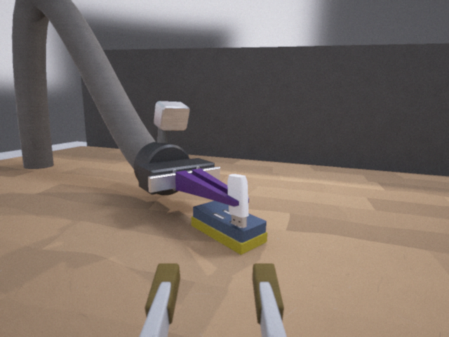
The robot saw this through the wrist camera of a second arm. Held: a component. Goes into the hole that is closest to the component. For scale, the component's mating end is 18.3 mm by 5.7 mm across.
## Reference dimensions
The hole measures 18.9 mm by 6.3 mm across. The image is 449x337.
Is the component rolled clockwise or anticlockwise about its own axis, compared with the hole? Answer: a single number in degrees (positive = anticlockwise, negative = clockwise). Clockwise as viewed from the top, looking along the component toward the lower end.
-4
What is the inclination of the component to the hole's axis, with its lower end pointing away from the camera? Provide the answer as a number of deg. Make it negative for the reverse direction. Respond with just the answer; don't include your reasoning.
-5
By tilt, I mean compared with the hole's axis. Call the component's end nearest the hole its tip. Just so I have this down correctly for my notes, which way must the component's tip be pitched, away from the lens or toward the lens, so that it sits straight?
Away
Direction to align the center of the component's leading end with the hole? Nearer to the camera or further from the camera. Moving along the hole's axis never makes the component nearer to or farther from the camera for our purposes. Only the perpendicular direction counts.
Further
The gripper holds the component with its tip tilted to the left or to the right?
The tip is tilted to the right.
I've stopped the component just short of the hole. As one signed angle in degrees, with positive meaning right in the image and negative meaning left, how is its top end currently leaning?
-5°
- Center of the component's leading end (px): [239, 225]
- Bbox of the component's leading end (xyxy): [230, 222, 247, 228]
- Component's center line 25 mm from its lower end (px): [238, 200]
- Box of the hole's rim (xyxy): [228, 220, 245, 228]
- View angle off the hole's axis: 65°
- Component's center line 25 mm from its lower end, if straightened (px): [240, 201]
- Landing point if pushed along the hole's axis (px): [238, 227]
